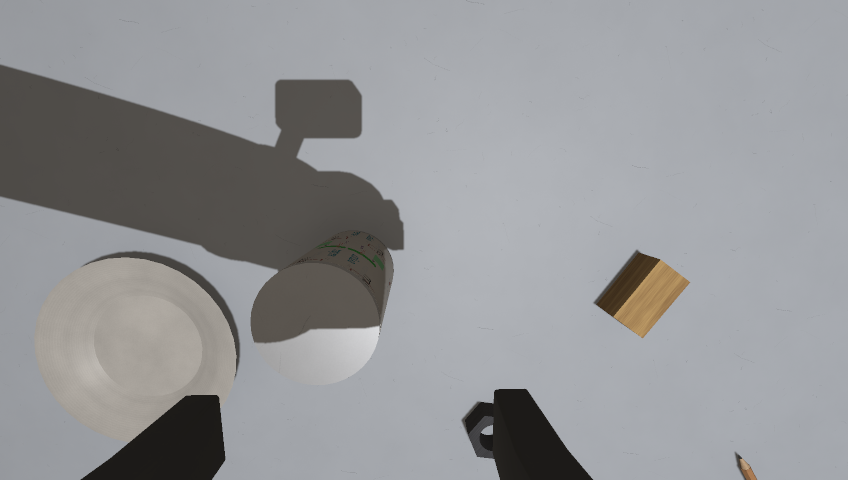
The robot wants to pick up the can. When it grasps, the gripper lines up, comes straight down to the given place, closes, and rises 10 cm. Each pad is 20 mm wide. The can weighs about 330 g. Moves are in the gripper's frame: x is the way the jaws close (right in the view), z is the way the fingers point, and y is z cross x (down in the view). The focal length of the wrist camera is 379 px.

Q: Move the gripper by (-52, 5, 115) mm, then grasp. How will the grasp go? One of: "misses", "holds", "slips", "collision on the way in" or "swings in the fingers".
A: collision on the way in

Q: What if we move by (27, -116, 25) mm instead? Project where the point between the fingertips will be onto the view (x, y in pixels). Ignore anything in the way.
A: (449, 5)
